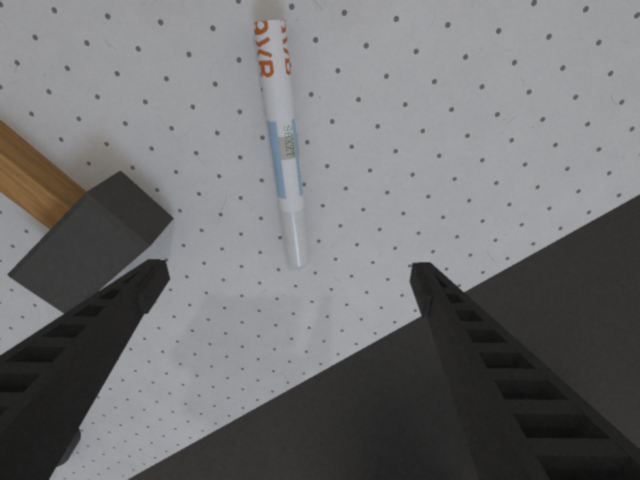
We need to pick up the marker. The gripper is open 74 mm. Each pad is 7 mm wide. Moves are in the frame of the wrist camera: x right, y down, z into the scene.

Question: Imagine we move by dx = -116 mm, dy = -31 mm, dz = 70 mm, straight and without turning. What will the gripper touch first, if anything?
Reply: Nothing

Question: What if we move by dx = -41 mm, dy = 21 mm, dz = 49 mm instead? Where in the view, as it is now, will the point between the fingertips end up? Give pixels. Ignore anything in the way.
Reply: (207, 308)

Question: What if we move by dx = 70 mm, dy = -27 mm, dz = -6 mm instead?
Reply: (528, 180)
